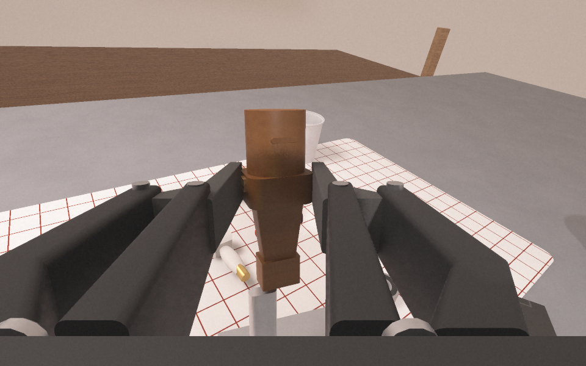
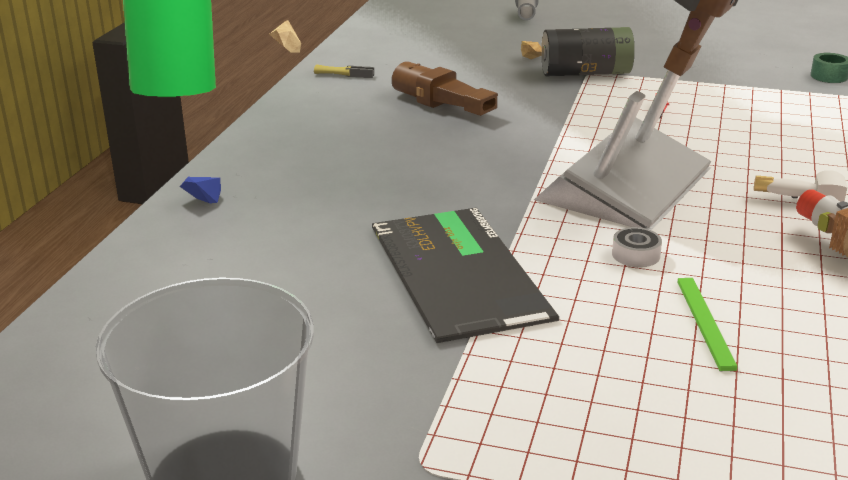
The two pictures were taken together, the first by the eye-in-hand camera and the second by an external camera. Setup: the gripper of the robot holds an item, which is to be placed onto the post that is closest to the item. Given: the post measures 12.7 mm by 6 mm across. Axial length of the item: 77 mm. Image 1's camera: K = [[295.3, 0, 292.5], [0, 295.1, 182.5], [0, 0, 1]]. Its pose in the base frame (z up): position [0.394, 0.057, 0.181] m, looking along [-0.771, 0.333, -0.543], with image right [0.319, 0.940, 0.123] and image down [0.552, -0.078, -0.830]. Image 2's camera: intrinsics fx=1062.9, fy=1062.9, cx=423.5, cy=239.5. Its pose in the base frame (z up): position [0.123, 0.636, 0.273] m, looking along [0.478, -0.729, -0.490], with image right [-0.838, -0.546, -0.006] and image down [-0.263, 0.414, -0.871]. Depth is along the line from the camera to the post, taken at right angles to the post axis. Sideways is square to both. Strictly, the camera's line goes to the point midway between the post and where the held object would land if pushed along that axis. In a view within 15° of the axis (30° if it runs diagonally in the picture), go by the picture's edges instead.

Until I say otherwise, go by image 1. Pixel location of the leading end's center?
[278, 281]

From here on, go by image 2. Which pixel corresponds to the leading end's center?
[677, 67]

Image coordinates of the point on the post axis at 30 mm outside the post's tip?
[700, 17]

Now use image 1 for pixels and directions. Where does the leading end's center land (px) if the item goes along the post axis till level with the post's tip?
[278, 284]

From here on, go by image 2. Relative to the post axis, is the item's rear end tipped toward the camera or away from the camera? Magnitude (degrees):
away, 1°

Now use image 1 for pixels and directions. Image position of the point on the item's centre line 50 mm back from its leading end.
[276, 176]

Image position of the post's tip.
[262, 290]

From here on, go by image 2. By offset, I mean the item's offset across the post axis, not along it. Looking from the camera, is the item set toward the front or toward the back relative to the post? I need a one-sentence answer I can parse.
It is set toward the front.

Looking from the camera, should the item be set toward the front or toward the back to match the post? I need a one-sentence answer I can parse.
It should be set toward the back.

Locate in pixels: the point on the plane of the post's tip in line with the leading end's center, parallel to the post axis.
[675, 70]

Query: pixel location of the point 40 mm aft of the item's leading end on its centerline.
[708, 3]

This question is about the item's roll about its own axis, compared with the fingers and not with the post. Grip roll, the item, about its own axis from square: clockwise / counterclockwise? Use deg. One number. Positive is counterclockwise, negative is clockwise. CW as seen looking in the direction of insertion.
22

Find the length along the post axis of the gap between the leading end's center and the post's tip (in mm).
1.9 mm

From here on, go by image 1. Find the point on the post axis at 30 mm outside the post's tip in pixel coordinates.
[261, 228]

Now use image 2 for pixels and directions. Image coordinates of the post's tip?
[678, 64]

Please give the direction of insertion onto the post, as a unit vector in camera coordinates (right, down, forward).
[-0.26, 0.74, 0.62]
